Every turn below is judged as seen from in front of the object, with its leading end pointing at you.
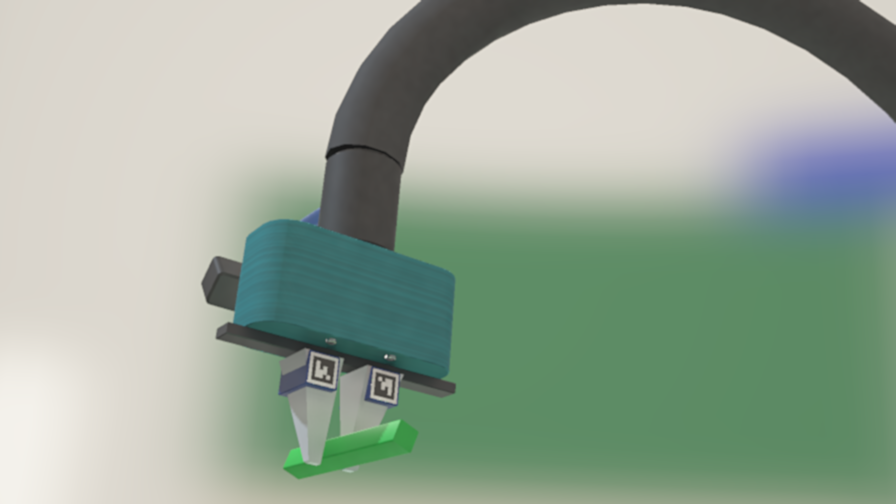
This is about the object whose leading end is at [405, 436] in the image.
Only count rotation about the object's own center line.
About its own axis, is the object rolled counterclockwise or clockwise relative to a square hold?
Clockwise
